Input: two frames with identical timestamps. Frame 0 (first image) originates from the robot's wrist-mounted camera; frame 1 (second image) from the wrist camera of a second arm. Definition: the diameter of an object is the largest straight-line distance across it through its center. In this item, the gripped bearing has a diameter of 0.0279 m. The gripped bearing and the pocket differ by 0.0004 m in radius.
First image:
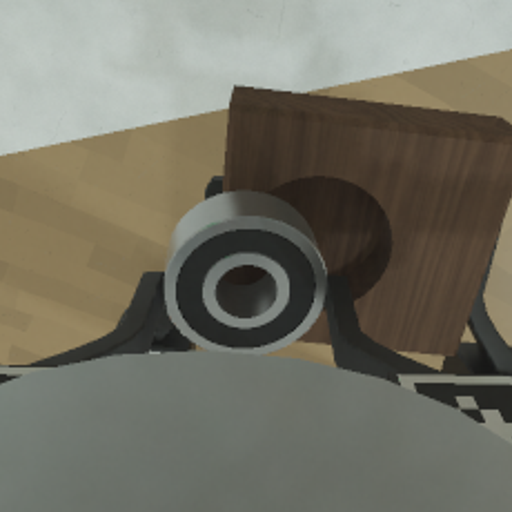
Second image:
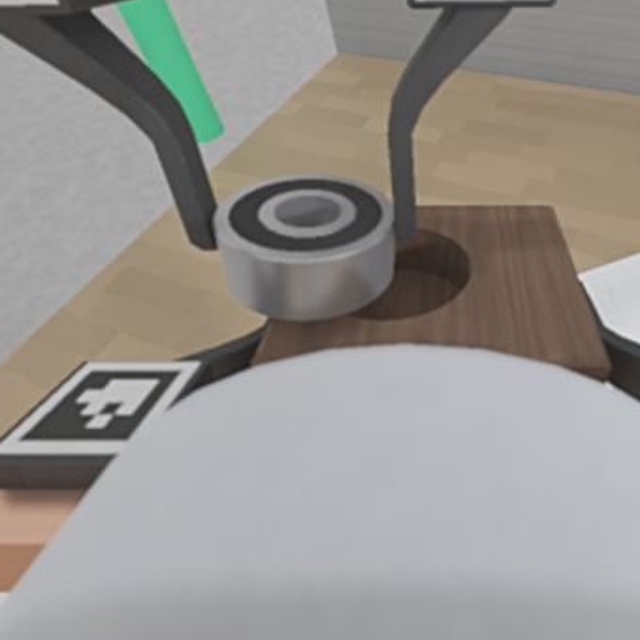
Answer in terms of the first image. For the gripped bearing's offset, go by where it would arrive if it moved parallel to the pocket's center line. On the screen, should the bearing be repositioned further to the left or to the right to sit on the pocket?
It should be repositioned further to the right.
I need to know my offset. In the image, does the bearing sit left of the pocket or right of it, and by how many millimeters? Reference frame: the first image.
Left of it, 13.8 mm
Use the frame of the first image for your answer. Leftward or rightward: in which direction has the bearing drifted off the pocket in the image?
Leftward
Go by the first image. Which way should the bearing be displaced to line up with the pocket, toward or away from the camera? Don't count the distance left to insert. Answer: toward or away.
toward
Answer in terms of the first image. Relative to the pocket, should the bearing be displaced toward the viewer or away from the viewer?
Toward the viewer
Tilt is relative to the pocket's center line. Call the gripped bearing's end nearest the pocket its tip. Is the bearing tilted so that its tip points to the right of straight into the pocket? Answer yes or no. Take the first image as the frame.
no
